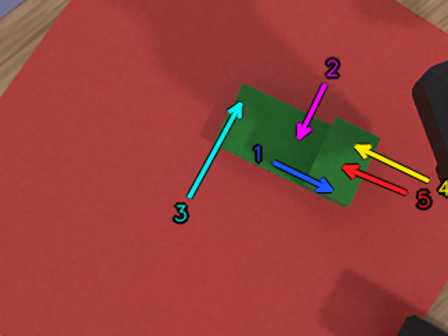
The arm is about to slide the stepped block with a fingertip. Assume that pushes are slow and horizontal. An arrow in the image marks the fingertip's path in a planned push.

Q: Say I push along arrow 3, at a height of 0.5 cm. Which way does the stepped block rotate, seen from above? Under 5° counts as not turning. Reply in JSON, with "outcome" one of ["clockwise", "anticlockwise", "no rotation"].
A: {"outcome": "clockwise"}
